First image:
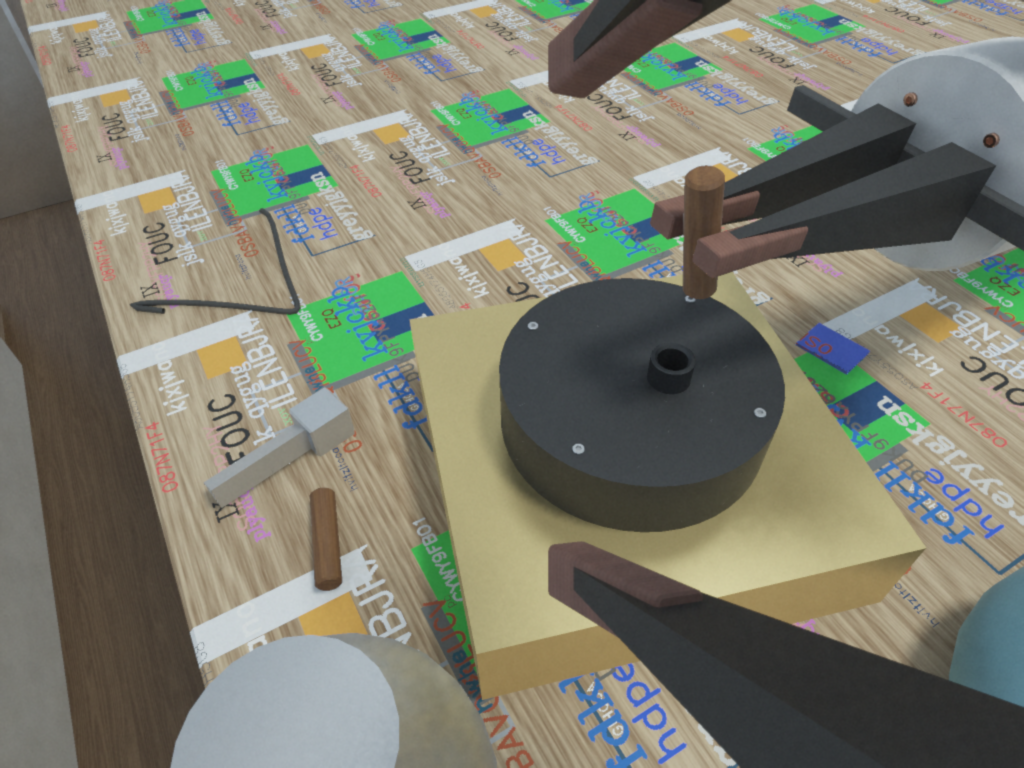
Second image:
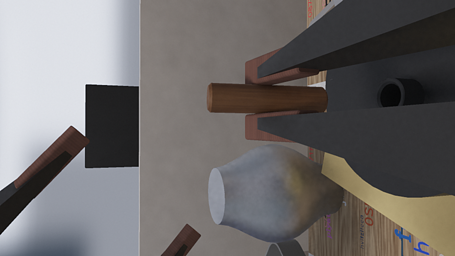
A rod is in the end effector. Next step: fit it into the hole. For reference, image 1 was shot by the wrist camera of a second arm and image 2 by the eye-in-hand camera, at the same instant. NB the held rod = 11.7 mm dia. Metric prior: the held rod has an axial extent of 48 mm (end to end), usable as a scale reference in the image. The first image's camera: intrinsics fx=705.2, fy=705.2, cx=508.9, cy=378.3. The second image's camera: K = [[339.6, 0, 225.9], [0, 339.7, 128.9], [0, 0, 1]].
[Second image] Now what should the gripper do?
Tilt the rod's rear end 10° towards the camera, pivoting on its tip. Shift the rod 3 mm up in the image and 2 mm away from the camera. Then push it straight in.
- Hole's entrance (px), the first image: x=673, y=357
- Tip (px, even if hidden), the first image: x=699, y=289
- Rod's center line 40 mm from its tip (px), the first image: x=703, y=196
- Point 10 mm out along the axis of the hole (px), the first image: x=677, y=339
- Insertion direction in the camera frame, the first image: [0.01, 0.67, 0.74]
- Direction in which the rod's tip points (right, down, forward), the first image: [0.18, 0.60, 0.78]
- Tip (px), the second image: x=322, y=101
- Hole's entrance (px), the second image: x=388, y=96
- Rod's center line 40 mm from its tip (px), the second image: x=227, y=98
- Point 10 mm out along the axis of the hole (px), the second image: x=370, y=96
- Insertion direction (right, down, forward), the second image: [0.94, 0.00, 0.33]
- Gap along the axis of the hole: 36 mm
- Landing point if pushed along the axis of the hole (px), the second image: x=391, y=103
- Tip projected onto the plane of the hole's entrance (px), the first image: x=682, y=361
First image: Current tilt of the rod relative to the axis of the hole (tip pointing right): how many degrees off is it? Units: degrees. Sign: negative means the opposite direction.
8
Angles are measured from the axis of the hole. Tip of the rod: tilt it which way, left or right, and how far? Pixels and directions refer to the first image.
8° to the left
